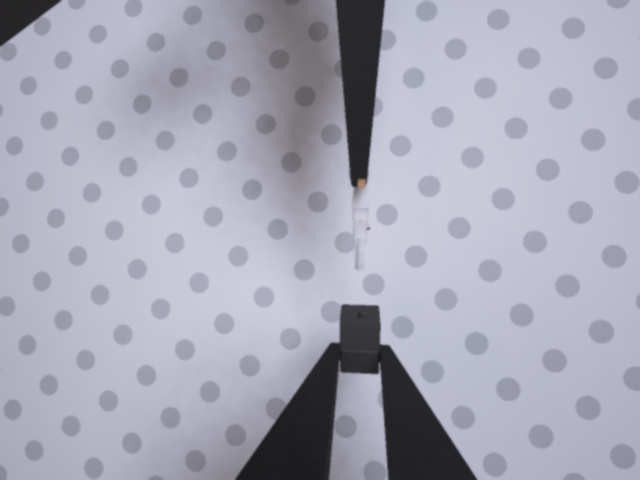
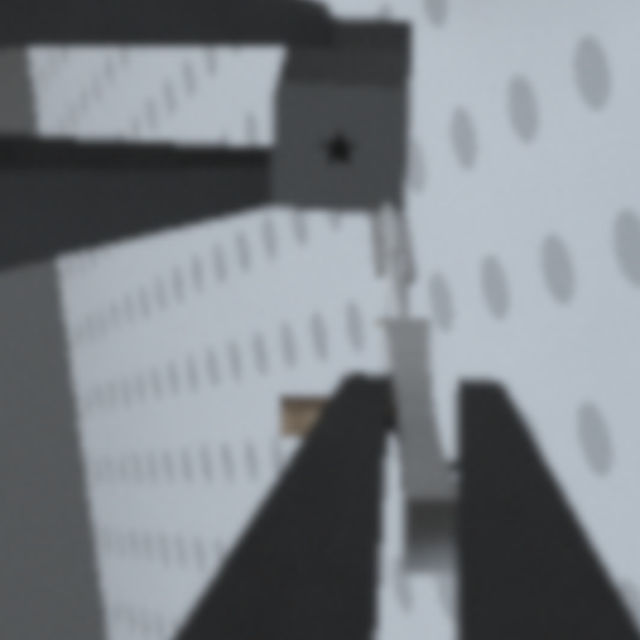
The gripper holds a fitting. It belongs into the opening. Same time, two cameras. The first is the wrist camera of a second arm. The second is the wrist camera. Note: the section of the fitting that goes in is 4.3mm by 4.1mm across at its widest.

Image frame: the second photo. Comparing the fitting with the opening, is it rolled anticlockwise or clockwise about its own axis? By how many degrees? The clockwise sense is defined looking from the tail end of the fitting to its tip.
Can't tell exactly from this view: somewhere between 20 degrees clockwise and 12 degrees anticlockwise. A closer look or another angle would help.
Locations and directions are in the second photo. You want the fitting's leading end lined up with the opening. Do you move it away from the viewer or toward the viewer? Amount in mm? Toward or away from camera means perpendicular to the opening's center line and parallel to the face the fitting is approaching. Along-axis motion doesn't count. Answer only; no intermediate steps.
Away, 0.8 mm
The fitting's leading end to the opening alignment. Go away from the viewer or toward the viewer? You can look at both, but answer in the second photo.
Away
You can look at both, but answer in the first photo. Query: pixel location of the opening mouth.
(360, 314)
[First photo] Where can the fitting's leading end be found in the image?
(359, 269)
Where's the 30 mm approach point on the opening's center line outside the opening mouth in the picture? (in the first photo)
(360, 248)
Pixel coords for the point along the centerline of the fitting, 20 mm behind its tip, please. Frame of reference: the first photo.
(360, 222)
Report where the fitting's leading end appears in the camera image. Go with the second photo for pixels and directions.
(387, 220)
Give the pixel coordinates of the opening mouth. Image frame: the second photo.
(339, 150)
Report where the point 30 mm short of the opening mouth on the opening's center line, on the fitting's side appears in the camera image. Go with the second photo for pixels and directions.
(321, 273)
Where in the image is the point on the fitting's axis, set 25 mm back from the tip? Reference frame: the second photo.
(404, 343)
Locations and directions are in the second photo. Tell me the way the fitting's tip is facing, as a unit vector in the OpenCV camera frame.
[0.01, -0.28, 0.96]
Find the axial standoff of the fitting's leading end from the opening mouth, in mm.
17.9 mm
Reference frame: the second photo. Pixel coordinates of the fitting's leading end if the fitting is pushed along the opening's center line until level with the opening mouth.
(393, 150)
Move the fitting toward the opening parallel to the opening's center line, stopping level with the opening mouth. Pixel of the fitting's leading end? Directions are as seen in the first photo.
(359, 306)
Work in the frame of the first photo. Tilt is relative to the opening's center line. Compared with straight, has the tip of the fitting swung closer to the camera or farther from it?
closer
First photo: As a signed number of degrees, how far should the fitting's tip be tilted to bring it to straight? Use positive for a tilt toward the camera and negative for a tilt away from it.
-6°
